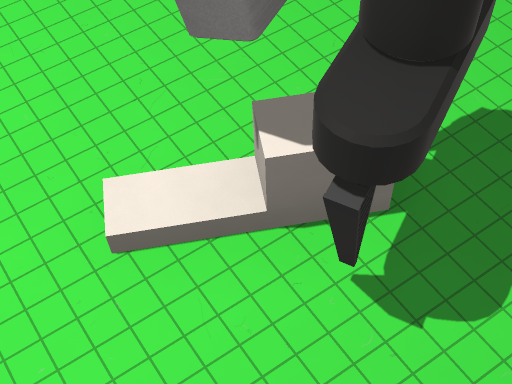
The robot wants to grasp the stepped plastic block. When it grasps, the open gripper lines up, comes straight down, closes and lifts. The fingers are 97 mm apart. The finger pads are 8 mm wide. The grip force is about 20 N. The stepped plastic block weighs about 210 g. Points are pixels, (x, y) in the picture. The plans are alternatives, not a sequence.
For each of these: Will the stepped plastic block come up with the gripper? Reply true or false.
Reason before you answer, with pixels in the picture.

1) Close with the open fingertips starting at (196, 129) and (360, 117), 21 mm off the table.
Way in: clear.
Between the pads: nothing. They close 10 mm to the side of it.
Answer: false

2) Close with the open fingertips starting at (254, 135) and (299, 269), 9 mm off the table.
Way in: clear.
The fingers overlap it by 53 mm from their tips.
Width at the pads: 39 mm
Once gripped, the pads press on it head-on.
Weight: about 210 g
Center of mass: (286, 169), 8 mm horizontally from the middle of where it's gripped
The pads can hold that.
Answer: true

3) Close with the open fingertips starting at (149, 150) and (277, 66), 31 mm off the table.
Way in: clear.
Between the pads: nothing. They close 30 mm to the side of it.
Answer: false

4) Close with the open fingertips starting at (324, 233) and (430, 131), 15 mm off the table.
Way in: clear.
The fingers overlap it by 47 mm from their tips.
They meet a corner or a slope.
That's too steep for friction to hold.
Answer: false

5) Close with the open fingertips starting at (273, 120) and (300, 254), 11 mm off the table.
Way in: clear.
The fingers overlap it by 51 mm from their tips.
Width at the pads: 39 mm
Once gripped, the pads press on it head-on.
Weight: about 210 g
Center of mass: (286, 169), 0 mm horizontally from the middle of where it's gripped
The pads can hold that.
Answer: true

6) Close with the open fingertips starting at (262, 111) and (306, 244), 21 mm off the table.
Way in: clear.
The fingers overlap it by 41 mm from their tips.
Width at the pads: 39 mm
Once gripped, the pads press on it head-on.
Weight: about 210 g
Center of mass: (286, 169), 3 mm horizontally from the middle of where it's gripped
The pads can hold that.
Answer: true
